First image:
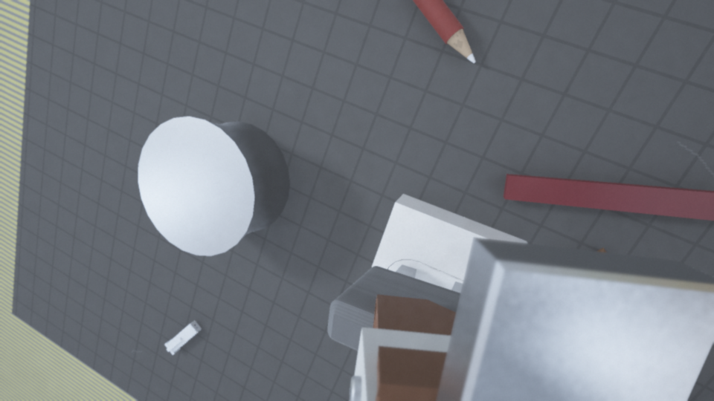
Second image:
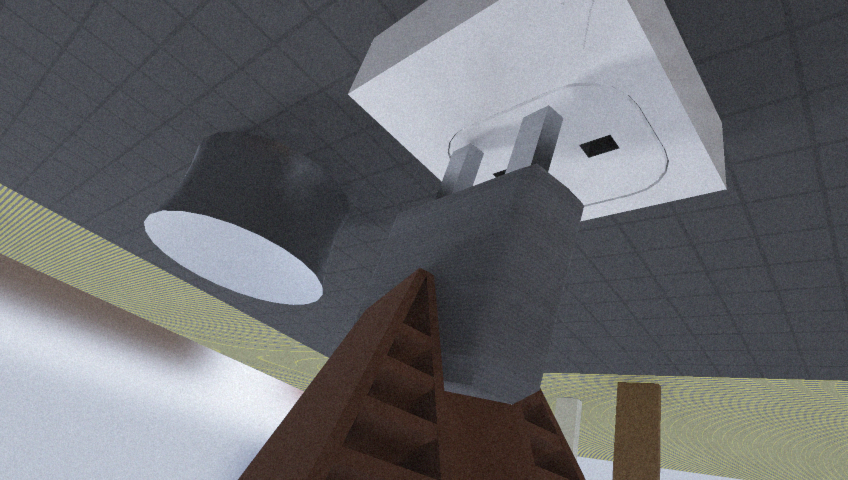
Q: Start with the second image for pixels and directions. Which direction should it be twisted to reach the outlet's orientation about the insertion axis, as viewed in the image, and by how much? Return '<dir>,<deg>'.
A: clockwise,10

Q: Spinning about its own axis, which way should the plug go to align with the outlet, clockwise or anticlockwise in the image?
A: It should go clockwise.

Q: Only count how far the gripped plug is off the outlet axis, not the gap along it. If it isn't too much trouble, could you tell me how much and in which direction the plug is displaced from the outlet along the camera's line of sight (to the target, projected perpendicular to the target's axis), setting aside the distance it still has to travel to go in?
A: 10.1 mm toward the camera

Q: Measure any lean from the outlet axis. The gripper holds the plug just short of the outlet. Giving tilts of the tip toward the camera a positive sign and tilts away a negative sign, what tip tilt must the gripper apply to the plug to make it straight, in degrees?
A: -7°

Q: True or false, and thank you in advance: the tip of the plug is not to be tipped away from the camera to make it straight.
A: False

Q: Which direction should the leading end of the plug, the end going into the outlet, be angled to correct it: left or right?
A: left

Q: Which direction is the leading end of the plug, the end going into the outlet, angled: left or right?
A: right

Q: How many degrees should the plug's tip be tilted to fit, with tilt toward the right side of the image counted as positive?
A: -5°

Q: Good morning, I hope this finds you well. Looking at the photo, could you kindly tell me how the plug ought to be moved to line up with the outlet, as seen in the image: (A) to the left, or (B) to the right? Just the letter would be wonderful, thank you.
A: B
